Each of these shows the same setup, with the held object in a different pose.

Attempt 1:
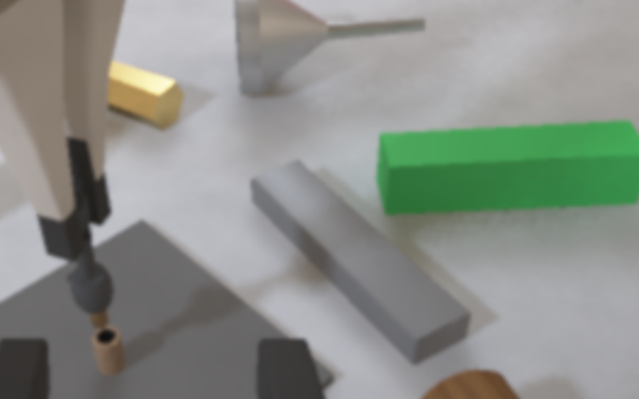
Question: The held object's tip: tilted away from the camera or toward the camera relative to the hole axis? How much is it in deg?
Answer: Away, 7 degrees
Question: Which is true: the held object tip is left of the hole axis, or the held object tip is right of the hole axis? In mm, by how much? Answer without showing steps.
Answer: Left, 0.9 mm
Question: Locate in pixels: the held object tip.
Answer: [100, 322]
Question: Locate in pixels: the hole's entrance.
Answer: [106, 336]

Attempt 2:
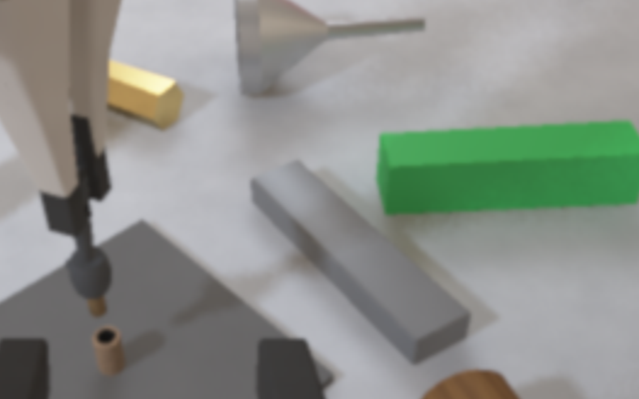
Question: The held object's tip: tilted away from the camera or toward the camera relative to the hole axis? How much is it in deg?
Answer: Away, 3 degrees
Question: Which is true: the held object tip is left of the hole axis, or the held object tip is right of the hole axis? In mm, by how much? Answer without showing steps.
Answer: Left, 0.8 mm
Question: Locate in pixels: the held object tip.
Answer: [98, 310]
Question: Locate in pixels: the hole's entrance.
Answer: [106, 336]

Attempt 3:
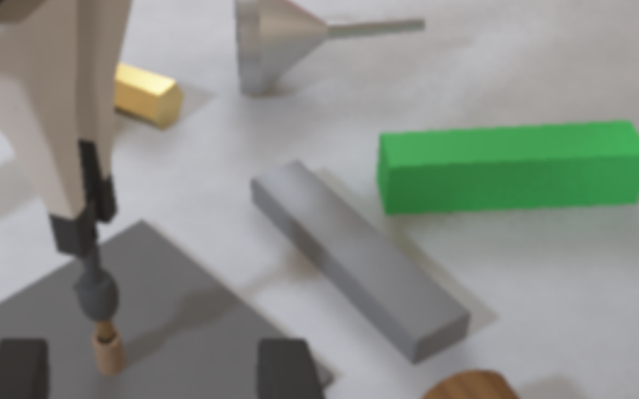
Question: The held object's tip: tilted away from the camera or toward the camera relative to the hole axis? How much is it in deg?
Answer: 0 degrees
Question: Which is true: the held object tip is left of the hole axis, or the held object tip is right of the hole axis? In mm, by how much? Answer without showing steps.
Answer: Right, 0.2 mm
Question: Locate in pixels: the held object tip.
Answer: [106, 333]
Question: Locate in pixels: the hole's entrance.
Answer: [106, 336]

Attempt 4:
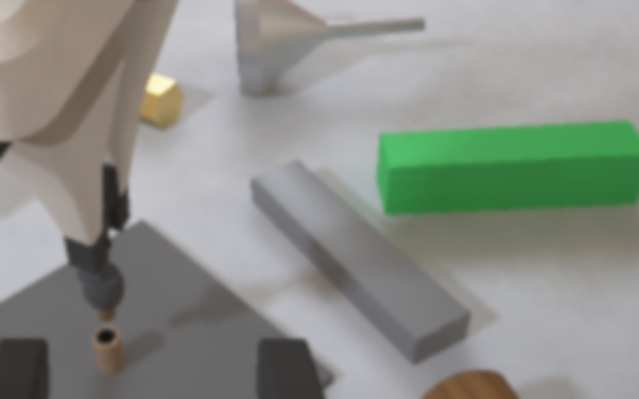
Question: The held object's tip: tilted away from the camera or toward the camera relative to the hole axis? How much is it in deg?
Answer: Away, 15 degrees
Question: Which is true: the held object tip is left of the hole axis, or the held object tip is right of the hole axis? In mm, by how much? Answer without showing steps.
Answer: Right, 1.9 mm
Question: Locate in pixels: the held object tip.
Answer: [107, 314]
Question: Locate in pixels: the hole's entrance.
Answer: [106, 336]

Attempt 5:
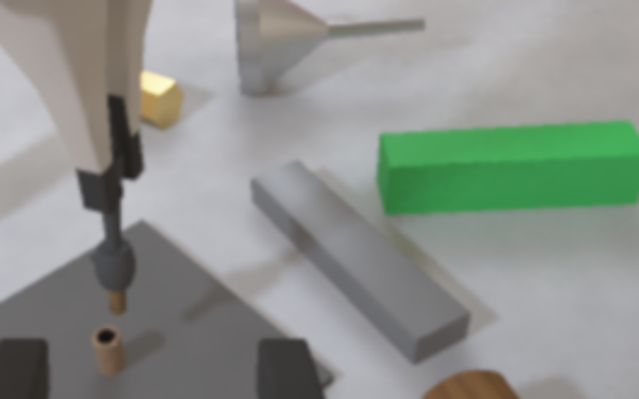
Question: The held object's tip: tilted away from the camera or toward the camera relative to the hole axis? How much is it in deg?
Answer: Toward, 7 degrees
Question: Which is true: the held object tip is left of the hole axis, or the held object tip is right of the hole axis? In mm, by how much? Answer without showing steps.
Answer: Right, 5.9 mm
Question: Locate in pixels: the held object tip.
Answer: [118, 309]
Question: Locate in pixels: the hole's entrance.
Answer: [106, 336]

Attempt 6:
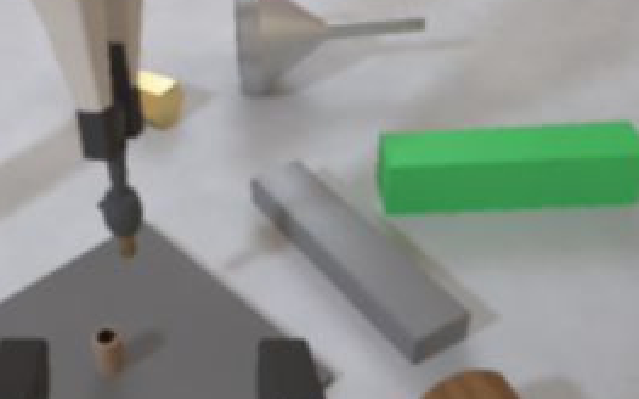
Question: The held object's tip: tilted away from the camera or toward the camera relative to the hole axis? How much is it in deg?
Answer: 0 degrees
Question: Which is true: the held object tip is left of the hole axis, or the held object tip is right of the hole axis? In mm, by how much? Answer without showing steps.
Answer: Right, 12.8 mm
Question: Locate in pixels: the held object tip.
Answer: [128, 252]
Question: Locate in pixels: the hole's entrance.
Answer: [106, 336]

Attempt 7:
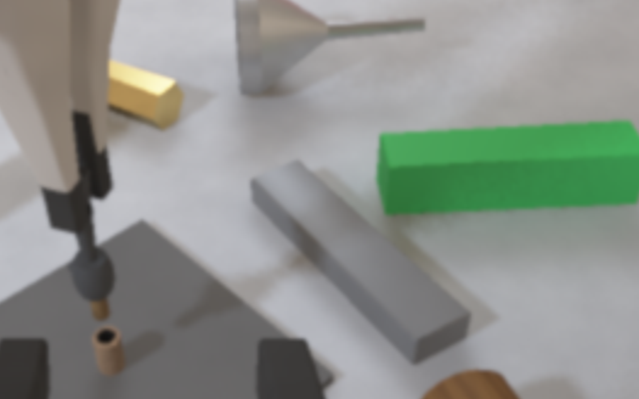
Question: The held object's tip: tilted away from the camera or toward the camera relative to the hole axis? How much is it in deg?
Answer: 0 degrees
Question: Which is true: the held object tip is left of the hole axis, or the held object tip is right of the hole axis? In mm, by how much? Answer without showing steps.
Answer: 0.0 mm
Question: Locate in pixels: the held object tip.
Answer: [101, 314]
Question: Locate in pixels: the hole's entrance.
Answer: [106, 336]

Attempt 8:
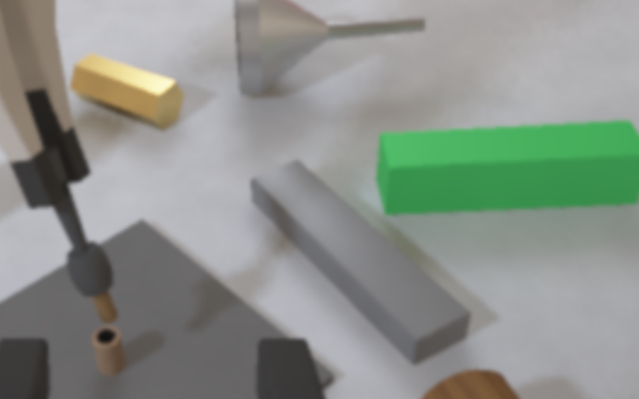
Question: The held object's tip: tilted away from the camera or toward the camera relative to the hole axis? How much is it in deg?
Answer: Toward, 20 degrees
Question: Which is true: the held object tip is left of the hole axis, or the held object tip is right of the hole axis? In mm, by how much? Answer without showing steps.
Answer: Right, 2.5 mm
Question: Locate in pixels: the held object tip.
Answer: [110, 319]
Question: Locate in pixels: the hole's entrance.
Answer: [106, 336]
